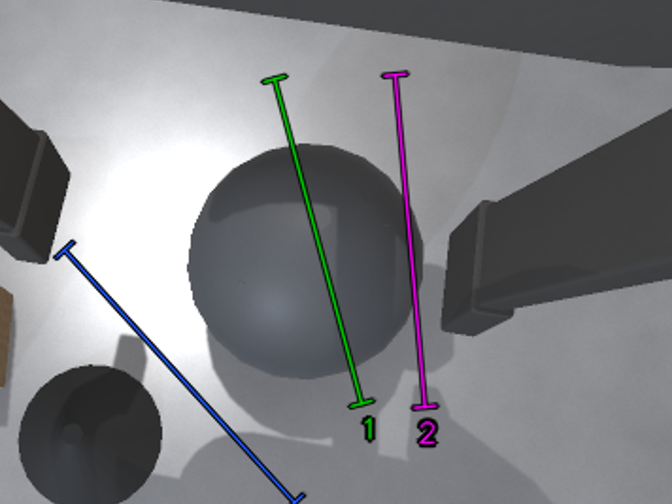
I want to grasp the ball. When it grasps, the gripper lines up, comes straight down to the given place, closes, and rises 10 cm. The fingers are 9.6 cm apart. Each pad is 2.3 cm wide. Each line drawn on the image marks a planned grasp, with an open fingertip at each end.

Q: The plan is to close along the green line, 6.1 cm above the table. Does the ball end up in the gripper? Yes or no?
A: No
